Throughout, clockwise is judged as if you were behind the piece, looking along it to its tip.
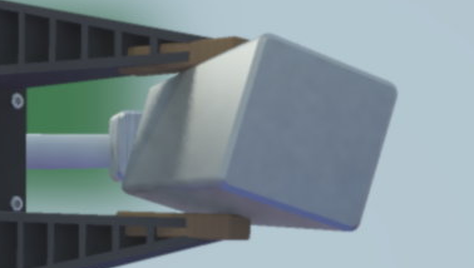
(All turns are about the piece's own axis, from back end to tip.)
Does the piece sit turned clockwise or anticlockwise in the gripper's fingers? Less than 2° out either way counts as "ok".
Anticlockwise

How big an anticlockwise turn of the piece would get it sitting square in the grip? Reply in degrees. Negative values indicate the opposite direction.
-16
